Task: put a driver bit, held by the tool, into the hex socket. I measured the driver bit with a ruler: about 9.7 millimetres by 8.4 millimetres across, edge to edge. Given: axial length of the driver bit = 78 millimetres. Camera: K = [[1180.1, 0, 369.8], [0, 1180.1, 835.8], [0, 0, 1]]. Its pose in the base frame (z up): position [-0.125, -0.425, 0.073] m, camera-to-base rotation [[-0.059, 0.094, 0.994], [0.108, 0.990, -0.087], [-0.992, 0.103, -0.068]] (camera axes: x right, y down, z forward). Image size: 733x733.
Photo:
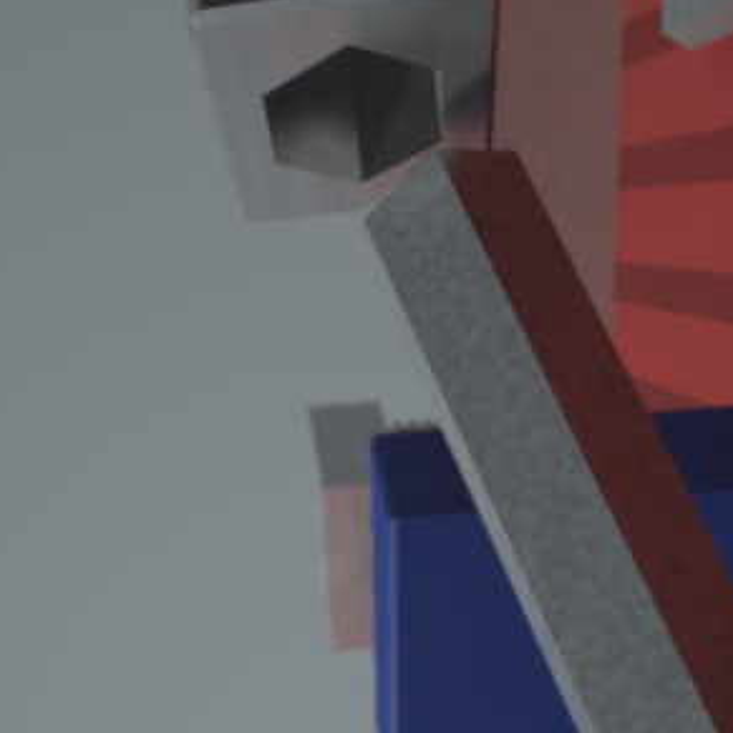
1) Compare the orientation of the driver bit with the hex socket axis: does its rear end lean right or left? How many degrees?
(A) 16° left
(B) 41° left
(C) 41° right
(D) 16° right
D

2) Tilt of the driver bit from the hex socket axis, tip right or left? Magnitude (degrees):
16° left

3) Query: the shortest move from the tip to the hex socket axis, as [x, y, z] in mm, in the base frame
[-2.7, 0.0, 4.2]

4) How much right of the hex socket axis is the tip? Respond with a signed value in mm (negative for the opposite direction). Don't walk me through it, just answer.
3.7

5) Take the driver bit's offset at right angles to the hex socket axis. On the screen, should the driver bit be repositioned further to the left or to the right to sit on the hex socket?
It should be repositioned further to the left.

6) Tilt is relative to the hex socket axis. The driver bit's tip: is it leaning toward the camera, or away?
away

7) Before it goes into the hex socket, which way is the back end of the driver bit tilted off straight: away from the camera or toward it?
The back end is tilted 8° toward the camera.

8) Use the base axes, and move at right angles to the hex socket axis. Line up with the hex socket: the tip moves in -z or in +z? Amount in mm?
4.2 mm +z

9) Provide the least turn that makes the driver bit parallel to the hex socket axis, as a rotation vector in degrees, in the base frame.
[15, 0, -10]

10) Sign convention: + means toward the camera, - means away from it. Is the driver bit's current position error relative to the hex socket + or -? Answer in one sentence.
The error is -.

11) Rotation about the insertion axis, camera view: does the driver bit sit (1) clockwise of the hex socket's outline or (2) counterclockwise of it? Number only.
2

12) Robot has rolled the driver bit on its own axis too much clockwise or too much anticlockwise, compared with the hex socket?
anticlockwise

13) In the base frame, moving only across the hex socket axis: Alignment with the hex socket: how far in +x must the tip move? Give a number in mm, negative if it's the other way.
-2.7
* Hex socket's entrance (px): (355, 119)
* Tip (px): (438, 209)
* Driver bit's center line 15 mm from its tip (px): (550, 445)
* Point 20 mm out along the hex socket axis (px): (396, 503)
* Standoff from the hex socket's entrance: 3.3 mm
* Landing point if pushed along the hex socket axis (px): (432, 151)
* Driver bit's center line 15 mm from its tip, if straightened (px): (469, 484)
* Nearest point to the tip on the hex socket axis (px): (362, 181)
